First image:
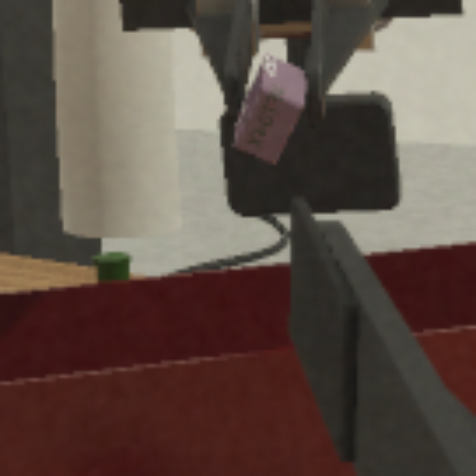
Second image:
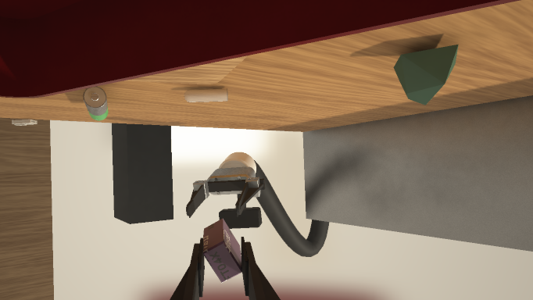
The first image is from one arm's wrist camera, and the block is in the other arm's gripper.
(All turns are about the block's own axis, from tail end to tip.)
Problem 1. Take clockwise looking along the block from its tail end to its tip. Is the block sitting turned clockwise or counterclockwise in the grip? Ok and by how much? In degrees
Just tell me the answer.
29 degrees counterclockwise
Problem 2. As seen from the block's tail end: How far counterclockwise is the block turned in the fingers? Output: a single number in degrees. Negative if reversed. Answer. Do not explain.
+29
